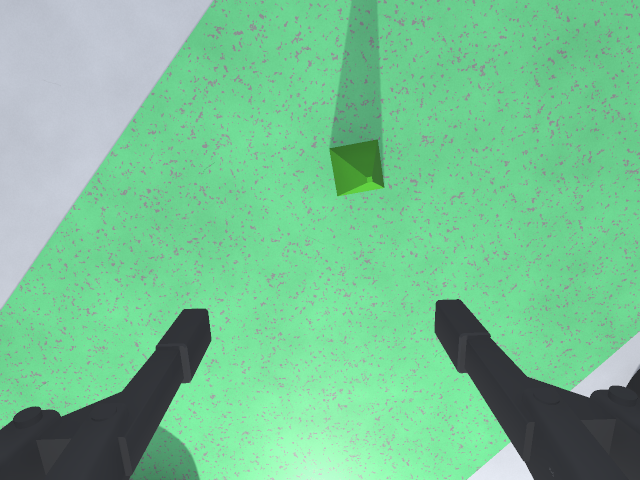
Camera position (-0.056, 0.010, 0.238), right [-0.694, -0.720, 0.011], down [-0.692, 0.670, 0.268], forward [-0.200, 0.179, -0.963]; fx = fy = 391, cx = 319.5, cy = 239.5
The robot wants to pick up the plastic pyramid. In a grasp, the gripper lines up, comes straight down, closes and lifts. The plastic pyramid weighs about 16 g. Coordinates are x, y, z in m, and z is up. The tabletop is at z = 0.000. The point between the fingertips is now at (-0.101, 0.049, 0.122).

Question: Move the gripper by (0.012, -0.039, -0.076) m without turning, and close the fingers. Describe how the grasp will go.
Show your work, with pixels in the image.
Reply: Open fingertips: (286, 184) and (435, 179)
Their height above the table: 0.046 m
Way in: clear.
The fingers overlap it by 0.010 m from their tips.
Width at the pads: 0.007 m
Once gripped, the pads press on it about 15° from head-on.
Weight: about 16 g
Center of mass: (359, 170), 0.001 m horizontally from the middle of where it's gripped
The pads can hold that.
Answer: It's held firmly, and lifts cleanly.
